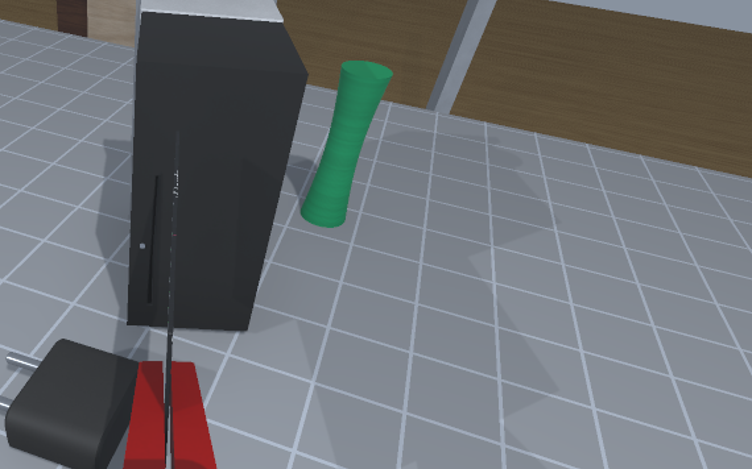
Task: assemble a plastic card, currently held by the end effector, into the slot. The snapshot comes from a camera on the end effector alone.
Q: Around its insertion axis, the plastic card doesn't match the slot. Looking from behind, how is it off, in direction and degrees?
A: Counter-clockwise by 2°
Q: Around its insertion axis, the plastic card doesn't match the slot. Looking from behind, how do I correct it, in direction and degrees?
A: Clockwise by 2°
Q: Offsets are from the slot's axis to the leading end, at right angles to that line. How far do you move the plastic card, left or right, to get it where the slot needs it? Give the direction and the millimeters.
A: 6.8 mm left
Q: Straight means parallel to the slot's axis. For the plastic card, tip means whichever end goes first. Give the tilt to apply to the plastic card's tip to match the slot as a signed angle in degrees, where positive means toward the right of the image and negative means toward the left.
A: -2°
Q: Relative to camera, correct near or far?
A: Far
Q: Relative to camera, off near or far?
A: Near
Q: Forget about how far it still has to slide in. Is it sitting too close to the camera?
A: Yes
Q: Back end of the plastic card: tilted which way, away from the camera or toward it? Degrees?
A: Toward the camera, 2°
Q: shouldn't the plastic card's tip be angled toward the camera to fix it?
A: yes
